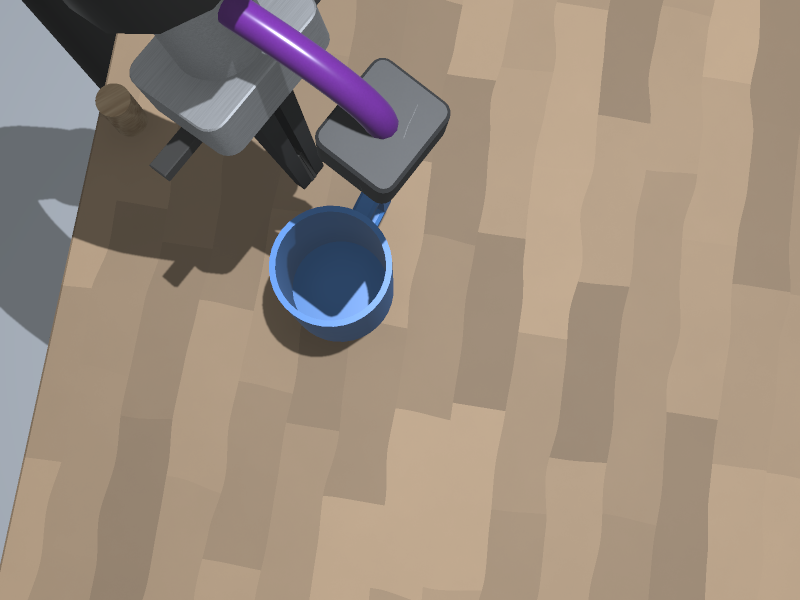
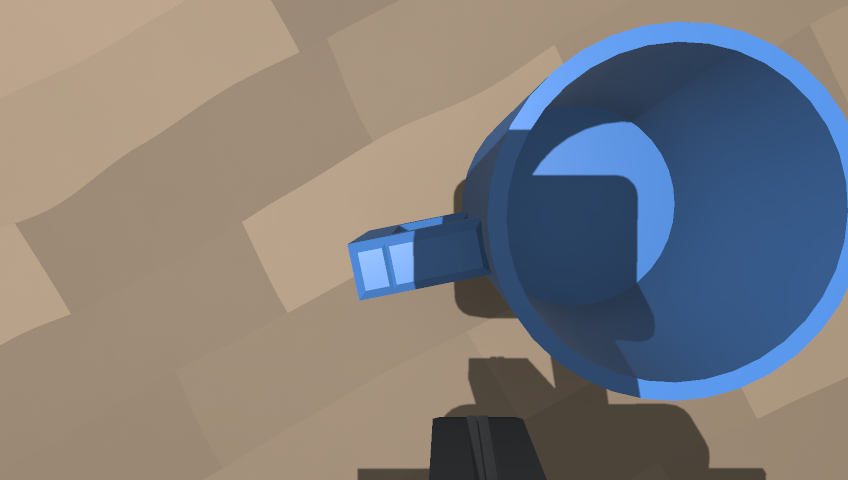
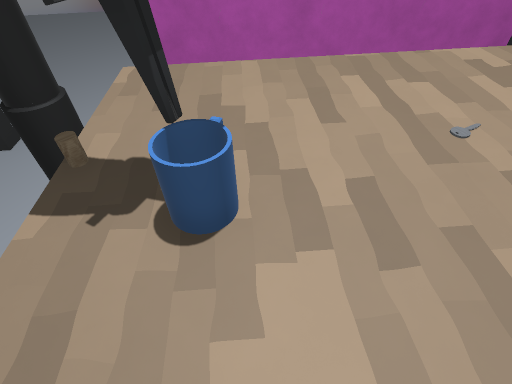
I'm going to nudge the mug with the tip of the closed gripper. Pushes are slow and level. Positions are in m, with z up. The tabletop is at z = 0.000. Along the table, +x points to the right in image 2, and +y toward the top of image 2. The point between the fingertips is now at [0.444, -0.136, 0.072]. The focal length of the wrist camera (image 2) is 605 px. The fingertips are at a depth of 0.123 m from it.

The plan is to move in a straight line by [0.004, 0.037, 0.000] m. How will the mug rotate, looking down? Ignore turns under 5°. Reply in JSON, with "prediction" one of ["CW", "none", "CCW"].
{"prediction": "CW"}
